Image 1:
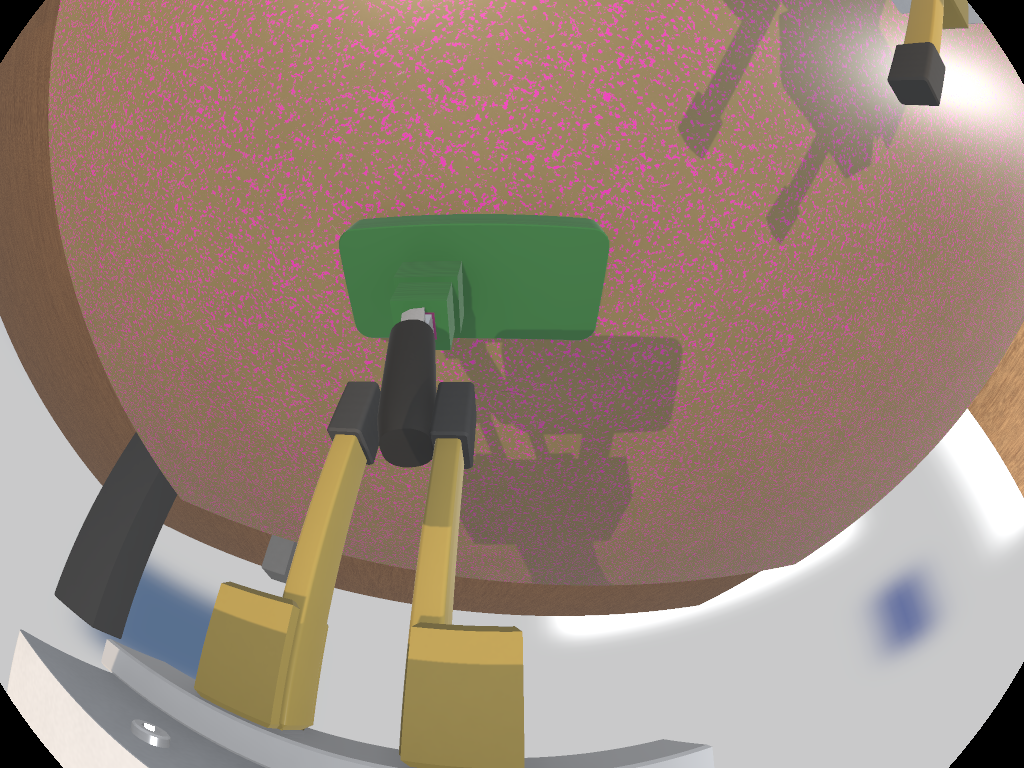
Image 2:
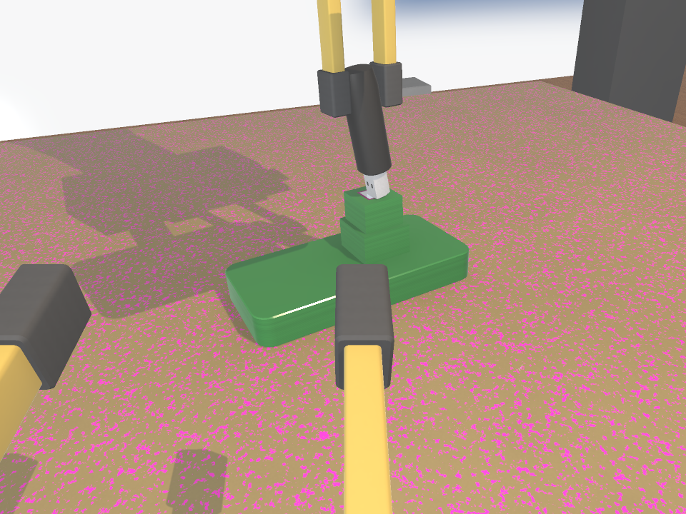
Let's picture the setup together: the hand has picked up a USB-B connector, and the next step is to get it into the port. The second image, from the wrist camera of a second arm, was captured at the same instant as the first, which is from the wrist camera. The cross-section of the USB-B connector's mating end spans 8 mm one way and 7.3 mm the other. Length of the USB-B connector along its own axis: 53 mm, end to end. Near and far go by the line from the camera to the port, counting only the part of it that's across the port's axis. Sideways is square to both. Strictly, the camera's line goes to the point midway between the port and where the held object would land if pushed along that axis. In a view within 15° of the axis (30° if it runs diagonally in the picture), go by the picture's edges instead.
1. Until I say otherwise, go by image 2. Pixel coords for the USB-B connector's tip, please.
(379, 193)
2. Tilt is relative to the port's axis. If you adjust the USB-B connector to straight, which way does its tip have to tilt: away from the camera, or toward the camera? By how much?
Toward the camera, 5 degrees
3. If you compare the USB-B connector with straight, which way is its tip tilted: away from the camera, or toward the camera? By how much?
Away from the camera, 5 degrees
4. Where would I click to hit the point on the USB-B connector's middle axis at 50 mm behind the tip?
(357, 75)
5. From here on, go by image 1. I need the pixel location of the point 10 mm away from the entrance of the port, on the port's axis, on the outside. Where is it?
(414, 344)
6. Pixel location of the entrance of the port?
(420, 326)
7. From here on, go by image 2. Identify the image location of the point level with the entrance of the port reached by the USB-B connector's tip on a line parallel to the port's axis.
(379, 195)
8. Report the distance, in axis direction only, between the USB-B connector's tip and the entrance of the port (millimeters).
0.7 mm
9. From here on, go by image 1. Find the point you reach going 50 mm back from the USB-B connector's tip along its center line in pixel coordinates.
(407, 440)
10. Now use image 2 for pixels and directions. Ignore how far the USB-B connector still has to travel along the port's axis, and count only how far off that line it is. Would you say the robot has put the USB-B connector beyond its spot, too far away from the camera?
No
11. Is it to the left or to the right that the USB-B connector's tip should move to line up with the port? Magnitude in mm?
Left, 2.9 mm
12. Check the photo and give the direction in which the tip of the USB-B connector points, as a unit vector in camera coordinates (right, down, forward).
[0.20, 0.82, 0.54]
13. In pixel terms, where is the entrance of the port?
(372, 193)
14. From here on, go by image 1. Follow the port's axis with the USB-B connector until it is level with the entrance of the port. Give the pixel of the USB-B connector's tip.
(414, 318)
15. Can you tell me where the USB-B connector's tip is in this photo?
(414, 319)
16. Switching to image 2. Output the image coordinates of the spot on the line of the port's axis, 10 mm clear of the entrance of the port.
(371, 171)
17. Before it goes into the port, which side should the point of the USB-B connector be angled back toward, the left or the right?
It should be angled back toward the left.
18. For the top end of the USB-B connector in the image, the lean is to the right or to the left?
left
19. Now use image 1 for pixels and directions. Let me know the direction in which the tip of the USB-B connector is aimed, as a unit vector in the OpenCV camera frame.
[-0.16, -0.63, 0.76]
